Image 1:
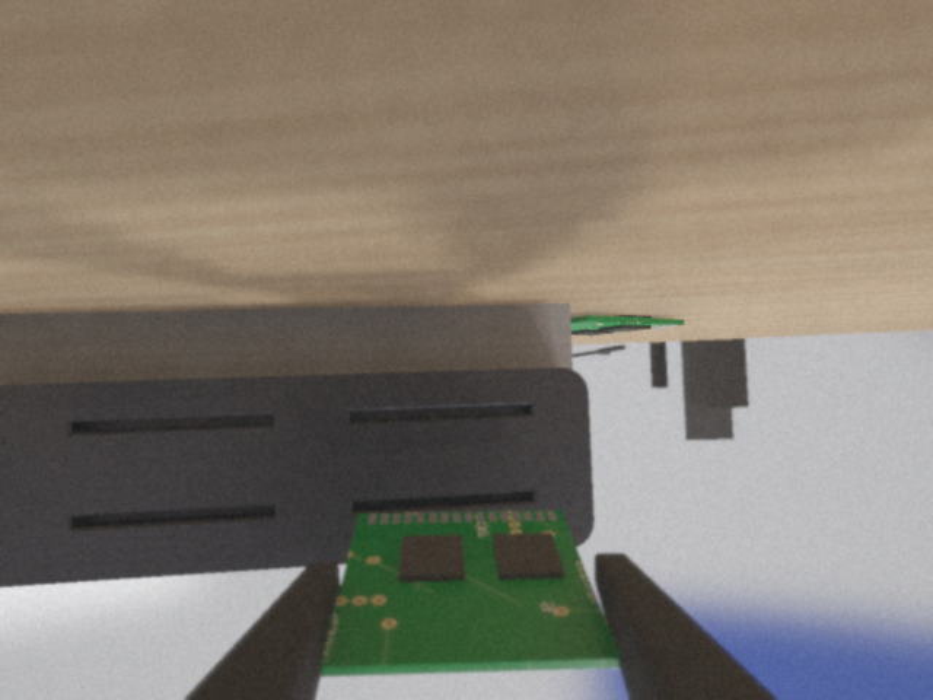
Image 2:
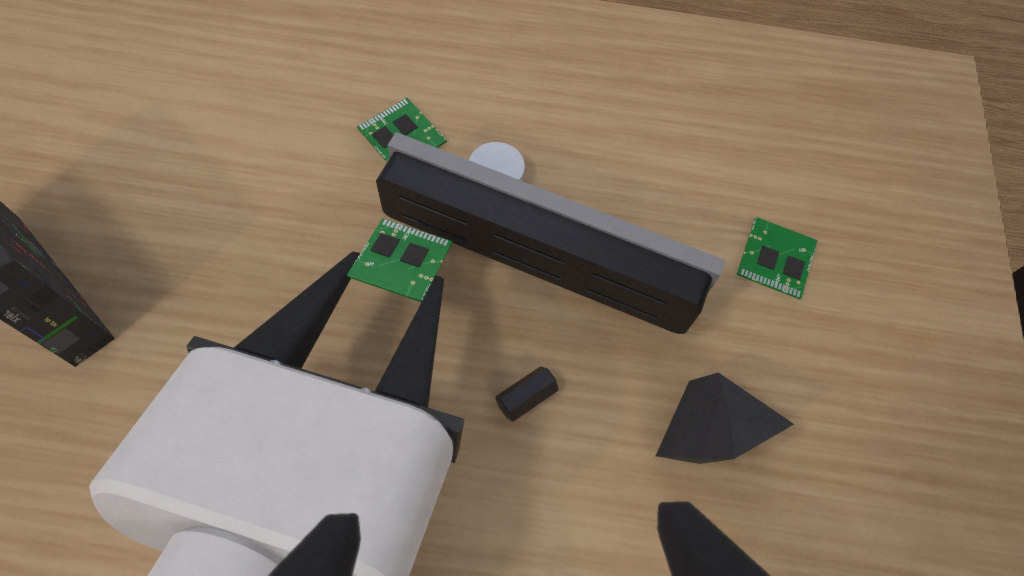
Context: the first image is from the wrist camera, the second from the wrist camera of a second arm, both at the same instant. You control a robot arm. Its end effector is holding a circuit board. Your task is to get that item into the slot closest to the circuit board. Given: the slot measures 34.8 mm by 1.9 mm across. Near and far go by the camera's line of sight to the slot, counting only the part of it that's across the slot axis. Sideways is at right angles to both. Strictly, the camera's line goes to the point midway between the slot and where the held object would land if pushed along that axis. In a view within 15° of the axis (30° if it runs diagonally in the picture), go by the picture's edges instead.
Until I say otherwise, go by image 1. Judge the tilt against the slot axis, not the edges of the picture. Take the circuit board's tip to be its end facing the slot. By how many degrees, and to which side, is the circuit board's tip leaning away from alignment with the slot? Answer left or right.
4 degrees, right

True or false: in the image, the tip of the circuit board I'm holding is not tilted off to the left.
True

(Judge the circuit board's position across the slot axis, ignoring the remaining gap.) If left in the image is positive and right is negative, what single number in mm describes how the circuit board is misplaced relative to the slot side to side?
-1.6 mm

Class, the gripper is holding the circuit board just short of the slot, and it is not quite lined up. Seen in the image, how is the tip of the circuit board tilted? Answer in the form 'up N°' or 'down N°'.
up 16°

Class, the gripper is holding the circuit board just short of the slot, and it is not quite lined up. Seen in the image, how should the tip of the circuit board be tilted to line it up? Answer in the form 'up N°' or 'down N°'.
down 16°

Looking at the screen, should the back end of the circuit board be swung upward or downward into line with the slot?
upward
